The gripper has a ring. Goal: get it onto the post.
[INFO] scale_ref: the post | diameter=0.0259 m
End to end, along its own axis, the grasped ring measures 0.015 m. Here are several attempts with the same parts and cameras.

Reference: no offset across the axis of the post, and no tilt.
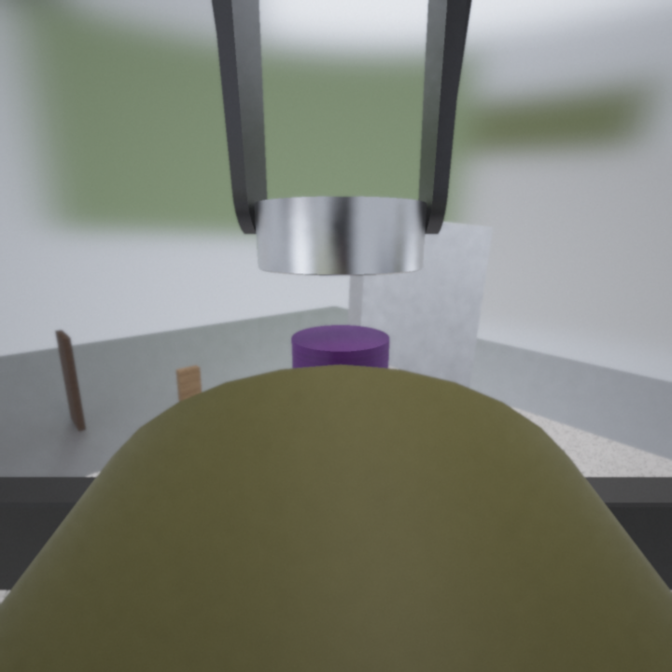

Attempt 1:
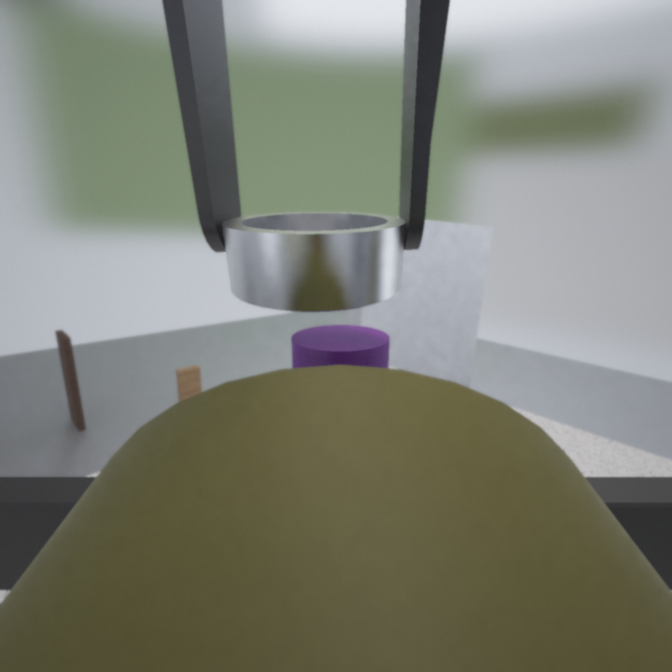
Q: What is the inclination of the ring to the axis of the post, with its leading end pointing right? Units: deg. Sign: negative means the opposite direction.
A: 0

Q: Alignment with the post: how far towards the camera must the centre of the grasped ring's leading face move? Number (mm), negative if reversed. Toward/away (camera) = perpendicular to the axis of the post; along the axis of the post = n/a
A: -4

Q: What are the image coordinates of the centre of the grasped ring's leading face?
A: (317, 283)

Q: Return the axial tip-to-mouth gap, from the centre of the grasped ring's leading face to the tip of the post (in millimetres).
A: 14 mm

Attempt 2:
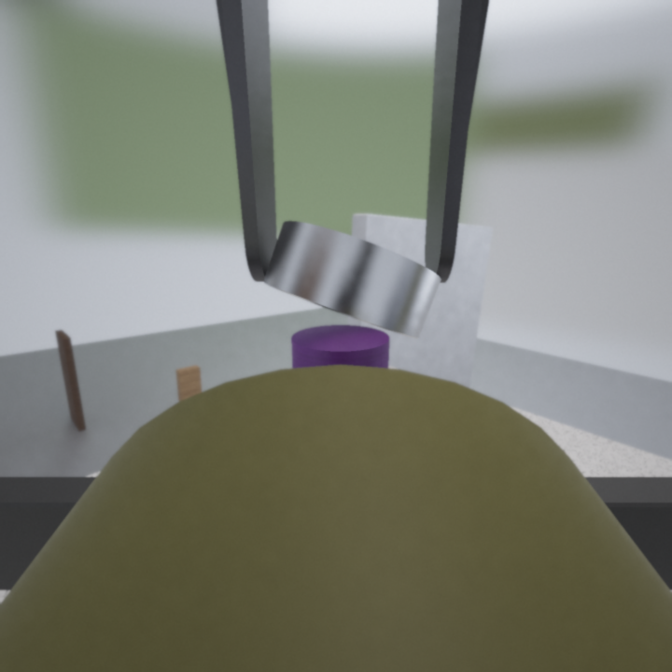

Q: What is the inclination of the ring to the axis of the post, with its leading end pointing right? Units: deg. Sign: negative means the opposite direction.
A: -20

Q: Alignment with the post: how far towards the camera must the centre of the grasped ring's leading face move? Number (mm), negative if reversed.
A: -3

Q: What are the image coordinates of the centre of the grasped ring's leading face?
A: (341, 310)

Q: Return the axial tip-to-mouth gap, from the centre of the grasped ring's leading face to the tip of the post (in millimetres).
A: 8 mm

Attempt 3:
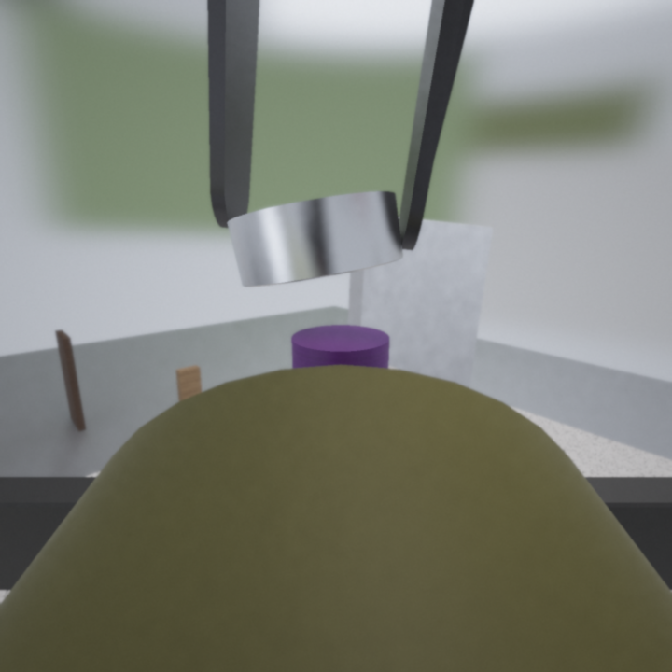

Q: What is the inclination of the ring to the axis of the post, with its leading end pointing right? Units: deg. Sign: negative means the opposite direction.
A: 10

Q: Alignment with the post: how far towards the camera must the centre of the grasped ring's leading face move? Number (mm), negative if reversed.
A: 0

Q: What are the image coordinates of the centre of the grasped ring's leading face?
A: (322, 270)

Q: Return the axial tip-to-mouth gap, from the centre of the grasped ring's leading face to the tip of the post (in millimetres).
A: 17 mm
